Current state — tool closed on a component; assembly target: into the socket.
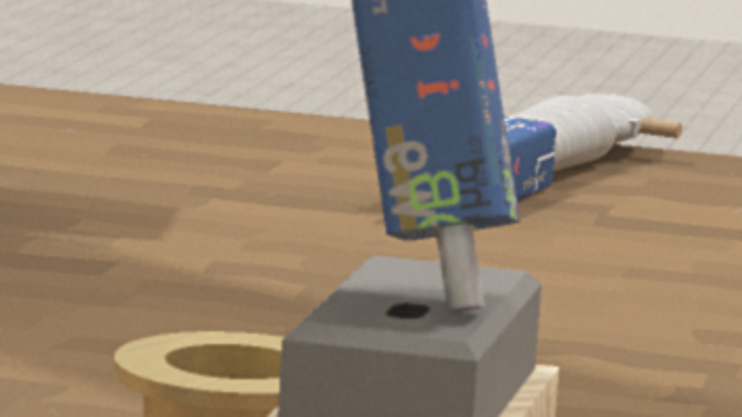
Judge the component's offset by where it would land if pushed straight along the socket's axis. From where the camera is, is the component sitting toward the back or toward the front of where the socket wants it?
front

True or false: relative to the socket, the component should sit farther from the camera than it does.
True

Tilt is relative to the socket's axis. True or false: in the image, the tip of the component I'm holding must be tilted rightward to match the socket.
False

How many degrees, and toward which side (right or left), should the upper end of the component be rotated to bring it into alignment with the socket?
13° to the right

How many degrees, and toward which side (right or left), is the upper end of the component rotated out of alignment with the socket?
13° to the left

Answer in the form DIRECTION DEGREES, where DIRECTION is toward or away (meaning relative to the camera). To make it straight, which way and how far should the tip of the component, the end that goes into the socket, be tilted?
away 17

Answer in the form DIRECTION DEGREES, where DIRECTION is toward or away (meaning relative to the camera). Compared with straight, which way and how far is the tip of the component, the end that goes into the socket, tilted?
toward 17

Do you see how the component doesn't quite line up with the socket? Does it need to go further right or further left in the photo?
It needs to go further left.
